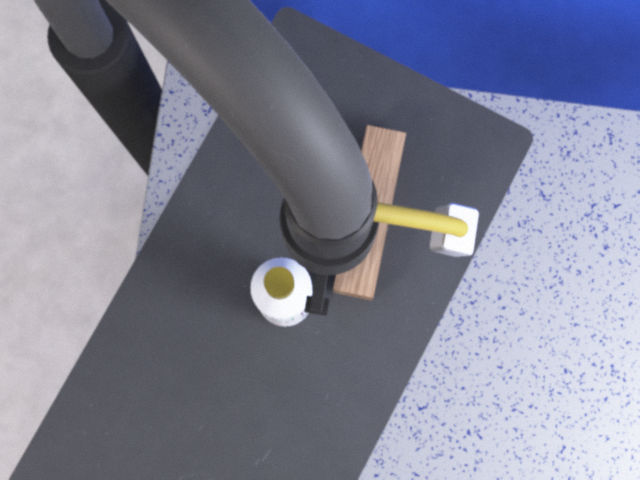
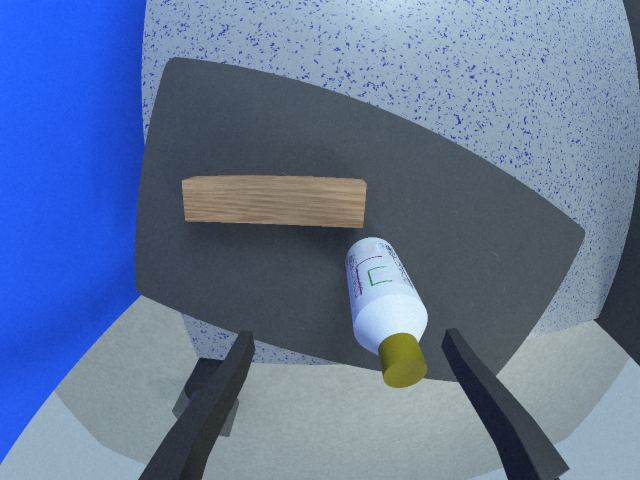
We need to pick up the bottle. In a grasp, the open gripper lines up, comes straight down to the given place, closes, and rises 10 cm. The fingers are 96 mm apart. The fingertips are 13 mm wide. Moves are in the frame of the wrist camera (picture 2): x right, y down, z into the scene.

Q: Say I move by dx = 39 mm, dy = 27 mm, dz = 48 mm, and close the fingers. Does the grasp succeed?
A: Yes

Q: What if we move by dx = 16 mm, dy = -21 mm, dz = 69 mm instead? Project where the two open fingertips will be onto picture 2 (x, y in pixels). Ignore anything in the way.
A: (296, 279) and (425, 278)

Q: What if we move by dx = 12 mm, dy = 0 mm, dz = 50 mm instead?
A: (288, 315) and (429, 312)

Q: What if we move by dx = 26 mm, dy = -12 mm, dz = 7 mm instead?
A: (306, 315) and (480, 307)

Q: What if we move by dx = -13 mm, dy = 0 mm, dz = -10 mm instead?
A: (222, 346) and (428, 348)
